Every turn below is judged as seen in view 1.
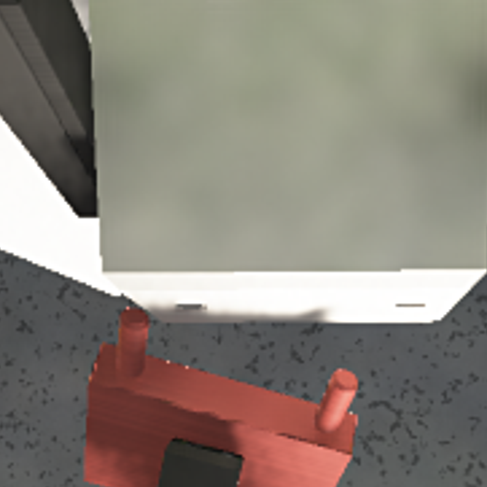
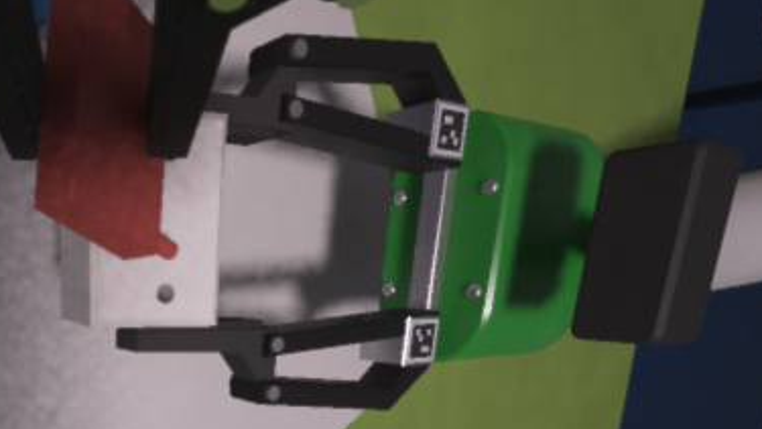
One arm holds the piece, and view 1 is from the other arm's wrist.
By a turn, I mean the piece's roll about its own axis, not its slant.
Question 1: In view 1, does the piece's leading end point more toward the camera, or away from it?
Toward

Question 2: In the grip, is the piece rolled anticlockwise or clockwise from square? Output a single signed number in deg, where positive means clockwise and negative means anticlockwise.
-5
